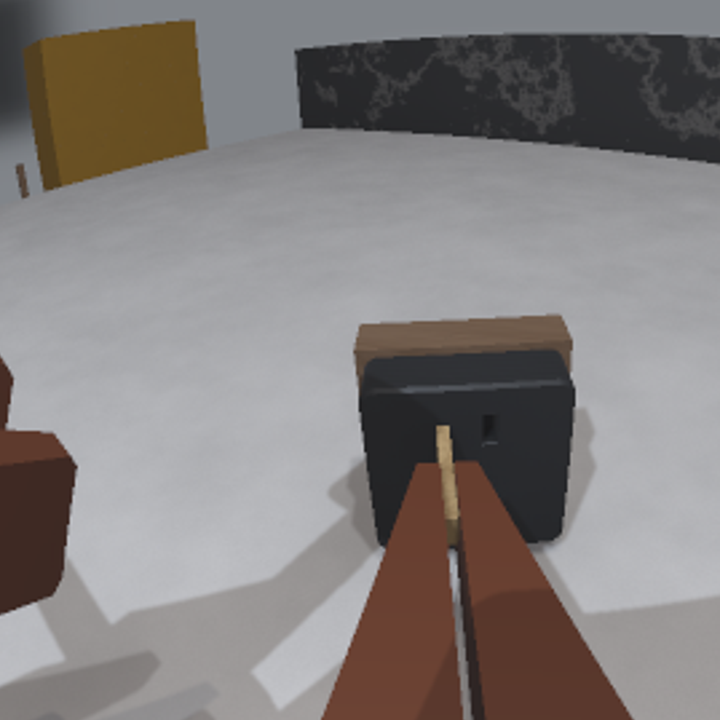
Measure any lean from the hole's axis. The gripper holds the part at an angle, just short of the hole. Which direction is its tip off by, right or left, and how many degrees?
Left, 2 degrees
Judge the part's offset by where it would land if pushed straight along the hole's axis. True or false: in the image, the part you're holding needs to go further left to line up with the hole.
False
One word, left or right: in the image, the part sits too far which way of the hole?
left
